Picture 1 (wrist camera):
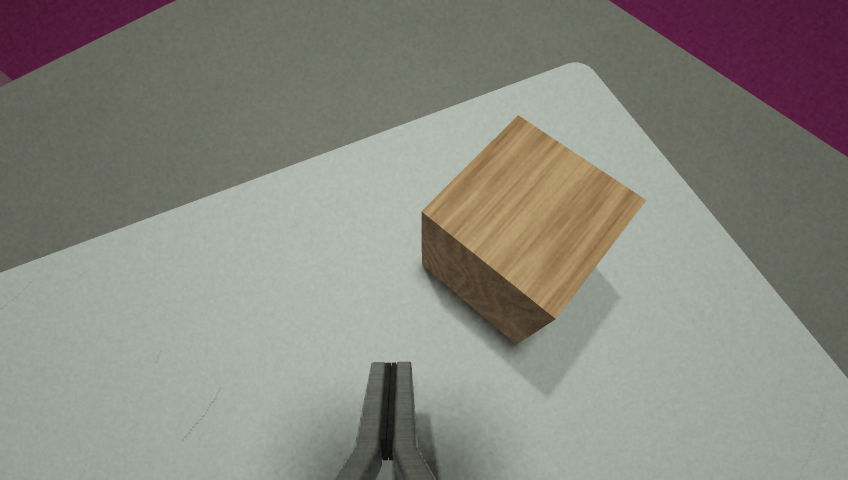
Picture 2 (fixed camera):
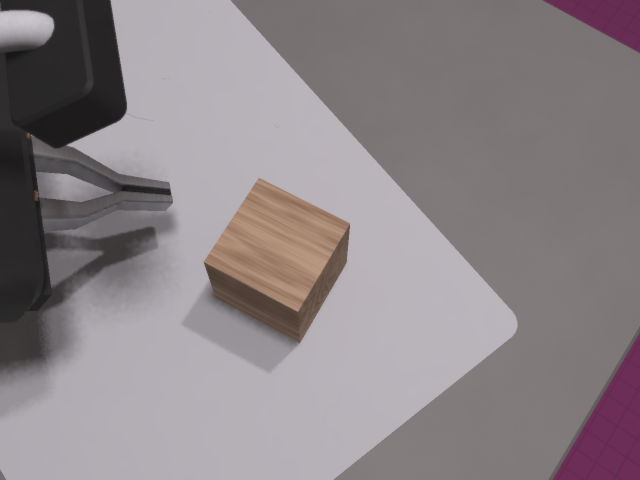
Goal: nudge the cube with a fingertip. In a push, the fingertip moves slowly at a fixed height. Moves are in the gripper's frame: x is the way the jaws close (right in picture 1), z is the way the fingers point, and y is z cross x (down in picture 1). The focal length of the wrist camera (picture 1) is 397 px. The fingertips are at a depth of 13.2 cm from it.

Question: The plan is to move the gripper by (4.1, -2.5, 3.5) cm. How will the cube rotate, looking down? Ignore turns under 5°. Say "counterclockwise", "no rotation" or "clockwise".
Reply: no rotation

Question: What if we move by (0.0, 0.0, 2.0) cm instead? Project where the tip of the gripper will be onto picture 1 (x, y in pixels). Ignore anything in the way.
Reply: (394, 329)

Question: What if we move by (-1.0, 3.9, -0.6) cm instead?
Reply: (369, 457)

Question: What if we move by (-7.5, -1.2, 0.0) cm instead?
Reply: (150, 351)
